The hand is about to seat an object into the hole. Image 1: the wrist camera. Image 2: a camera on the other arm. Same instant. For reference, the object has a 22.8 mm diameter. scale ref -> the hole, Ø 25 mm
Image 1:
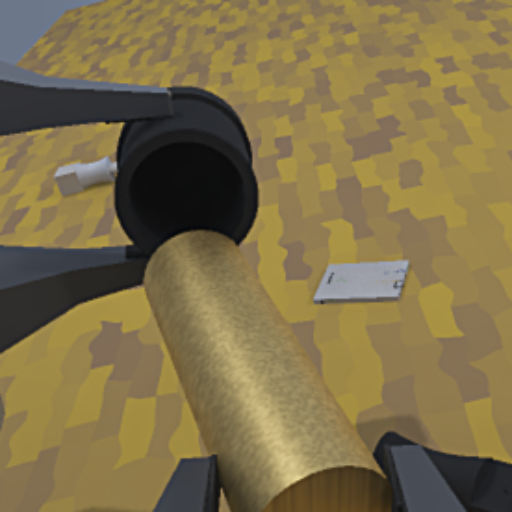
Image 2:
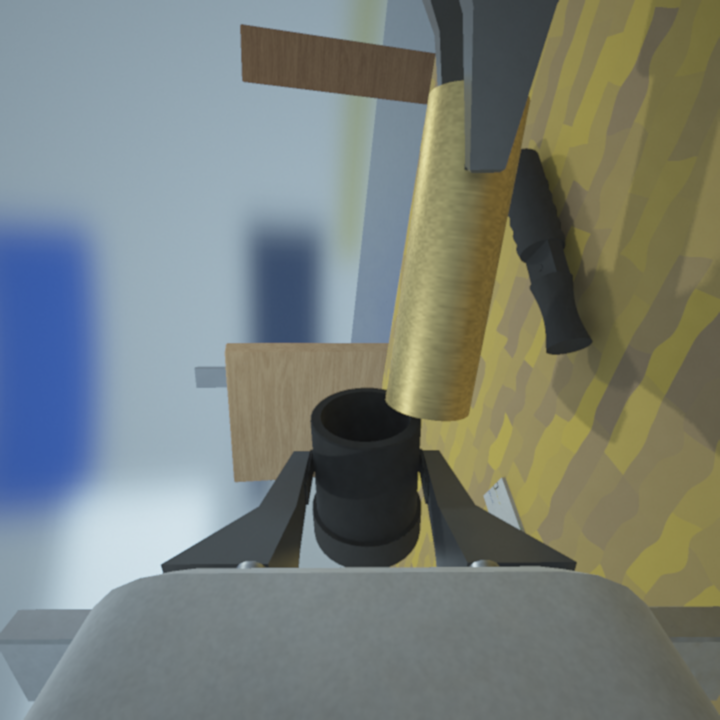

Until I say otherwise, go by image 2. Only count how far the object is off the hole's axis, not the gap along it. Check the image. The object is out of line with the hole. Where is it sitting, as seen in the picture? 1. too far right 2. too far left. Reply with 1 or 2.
1

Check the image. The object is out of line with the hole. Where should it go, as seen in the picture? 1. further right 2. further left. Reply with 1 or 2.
2

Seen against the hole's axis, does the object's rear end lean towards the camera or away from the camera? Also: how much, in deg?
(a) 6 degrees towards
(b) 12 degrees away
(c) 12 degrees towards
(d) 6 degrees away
b

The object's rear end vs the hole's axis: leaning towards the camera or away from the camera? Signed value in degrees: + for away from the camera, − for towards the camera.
12

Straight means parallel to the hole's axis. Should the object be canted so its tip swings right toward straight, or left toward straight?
Right

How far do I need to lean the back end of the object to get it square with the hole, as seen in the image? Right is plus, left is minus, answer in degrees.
-7°

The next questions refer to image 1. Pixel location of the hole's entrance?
[187, 199]

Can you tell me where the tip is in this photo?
[196, 277]

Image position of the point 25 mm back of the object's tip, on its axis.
[227, 339]

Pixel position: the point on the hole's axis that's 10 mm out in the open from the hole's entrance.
[188, 214]

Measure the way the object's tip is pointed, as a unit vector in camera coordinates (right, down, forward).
[-0.35, -0.50, 0.80]

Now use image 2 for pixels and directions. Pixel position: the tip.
[427, 404]

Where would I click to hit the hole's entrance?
[365, 414]

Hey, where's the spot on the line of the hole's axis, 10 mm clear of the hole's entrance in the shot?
[365, 382]

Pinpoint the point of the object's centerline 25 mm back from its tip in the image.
[442, 314]

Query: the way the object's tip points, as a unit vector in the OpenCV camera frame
[-0.12, 0.96, 0.24]

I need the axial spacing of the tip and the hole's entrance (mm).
2.9

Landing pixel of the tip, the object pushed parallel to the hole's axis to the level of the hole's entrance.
[426, 413]

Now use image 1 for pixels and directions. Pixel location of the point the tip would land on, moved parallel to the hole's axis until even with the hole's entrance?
[195, 272]

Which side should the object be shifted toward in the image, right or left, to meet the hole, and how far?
Left, 0.8 mm

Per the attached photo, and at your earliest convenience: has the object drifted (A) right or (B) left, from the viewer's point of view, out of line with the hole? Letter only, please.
A
